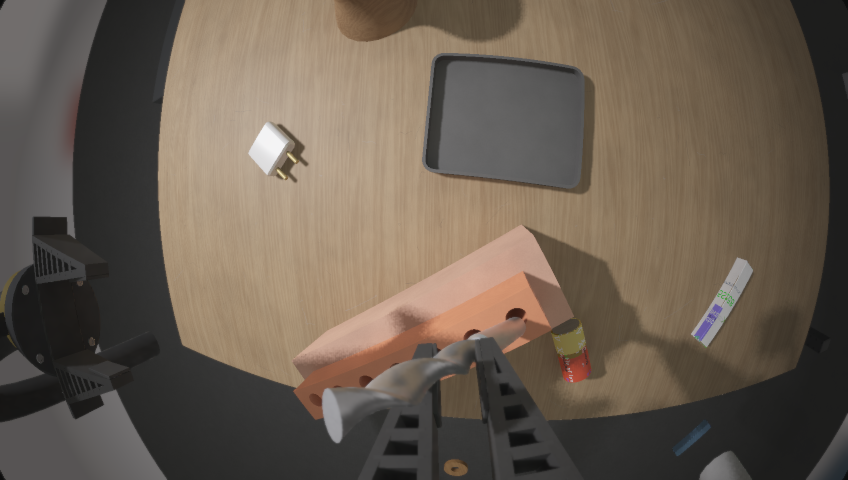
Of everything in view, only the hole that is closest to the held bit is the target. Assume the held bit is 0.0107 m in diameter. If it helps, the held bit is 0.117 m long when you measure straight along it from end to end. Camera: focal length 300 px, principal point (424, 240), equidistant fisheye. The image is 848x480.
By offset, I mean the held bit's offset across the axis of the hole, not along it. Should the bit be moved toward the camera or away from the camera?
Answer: toward the camera

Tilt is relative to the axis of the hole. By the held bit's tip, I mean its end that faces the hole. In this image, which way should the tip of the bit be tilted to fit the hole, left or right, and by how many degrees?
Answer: Left, 16 degrees

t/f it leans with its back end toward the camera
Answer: true

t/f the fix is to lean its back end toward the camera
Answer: false

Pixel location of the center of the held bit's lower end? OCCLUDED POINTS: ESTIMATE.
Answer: (516, 327)

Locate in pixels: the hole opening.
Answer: (516, 318)

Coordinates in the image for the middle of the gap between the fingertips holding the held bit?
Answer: (456, 351)

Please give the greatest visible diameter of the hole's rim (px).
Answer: 23 px

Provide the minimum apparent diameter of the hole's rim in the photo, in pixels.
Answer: 20 px

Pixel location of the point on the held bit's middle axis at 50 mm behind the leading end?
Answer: (480, 347)

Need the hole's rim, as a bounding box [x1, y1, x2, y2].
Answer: [505, 307, 527, 328]

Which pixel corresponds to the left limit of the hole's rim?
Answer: (505, 320)

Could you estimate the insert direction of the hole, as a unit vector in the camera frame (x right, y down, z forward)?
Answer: [0.21, -0.15, 0.97]

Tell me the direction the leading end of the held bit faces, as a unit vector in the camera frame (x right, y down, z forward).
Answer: [0.53, 0.12, 0.84]

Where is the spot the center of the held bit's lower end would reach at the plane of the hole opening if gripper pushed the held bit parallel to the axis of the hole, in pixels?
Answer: (515, 325)

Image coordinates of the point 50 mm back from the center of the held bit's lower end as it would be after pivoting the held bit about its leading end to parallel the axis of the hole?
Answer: (525, 384)
